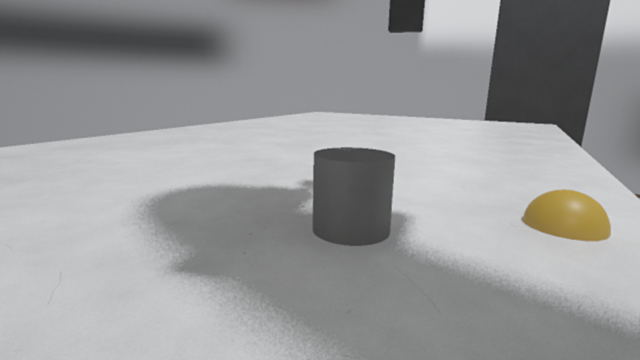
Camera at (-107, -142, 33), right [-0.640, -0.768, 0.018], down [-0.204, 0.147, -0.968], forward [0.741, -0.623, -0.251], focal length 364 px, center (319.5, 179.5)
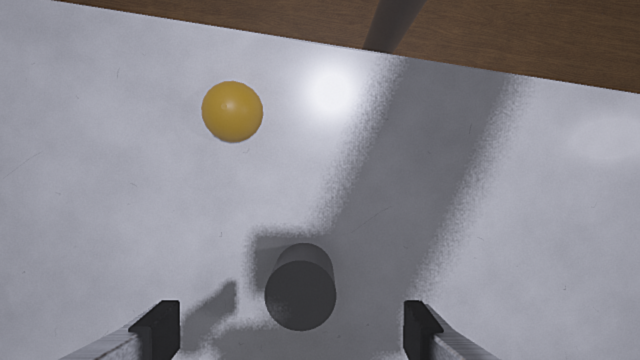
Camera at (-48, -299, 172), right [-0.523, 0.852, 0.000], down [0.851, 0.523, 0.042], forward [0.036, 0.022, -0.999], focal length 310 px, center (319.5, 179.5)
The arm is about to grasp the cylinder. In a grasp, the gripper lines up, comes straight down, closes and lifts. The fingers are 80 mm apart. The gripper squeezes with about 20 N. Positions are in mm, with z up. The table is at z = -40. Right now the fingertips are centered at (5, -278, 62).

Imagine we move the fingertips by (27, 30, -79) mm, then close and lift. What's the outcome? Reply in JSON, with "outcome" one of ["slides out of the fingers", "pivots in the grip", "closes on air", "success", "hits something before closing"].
{"outcome": "slides out of the fingers"}

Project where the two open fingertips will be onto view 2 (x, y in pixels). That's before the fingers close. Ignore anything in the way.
(256, 321) and (385, 321)

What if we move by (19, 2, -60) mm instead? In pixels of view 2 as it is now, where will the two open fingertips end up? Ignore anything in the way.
(214, 299) and (358, 299)

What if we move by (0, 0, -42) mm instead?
(218, 281) and (380, 281)

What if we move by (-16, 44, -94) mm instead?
(313, 265) and (433, 265)

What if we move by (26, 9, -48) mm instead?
(212, 327) and (366, 328)

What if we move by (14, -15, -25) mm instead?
(160, 303) and (342, 303)
